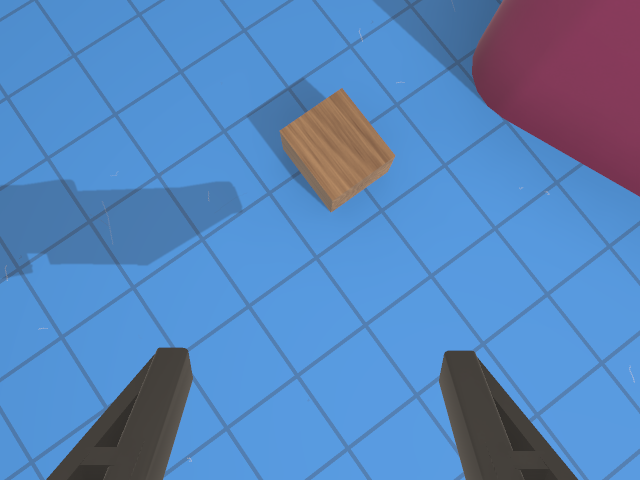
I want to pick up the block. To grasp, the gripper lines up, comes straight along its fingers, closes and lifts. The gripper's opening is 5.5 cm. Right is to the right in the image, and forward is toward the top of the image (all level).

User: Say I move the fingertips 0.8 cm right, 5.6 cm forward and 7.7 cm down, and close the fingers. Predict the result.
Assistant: It slips out as the fingers close.

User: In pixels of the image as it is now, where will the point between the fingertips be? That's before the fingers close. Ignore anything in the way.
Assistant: [337, 201]
